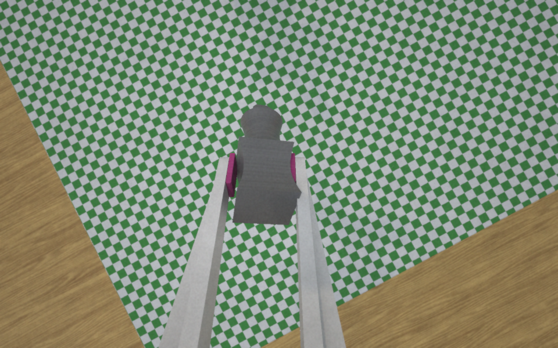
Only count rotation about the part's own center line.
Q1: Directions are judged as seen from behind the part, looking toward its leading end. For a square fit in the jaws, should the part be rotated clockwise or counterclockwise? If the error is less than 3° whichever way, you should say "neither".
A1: Counterclockwise
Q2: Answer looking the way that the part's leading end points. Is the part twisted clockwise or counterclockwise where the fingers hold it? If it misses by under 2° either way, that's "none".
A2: Clockwise
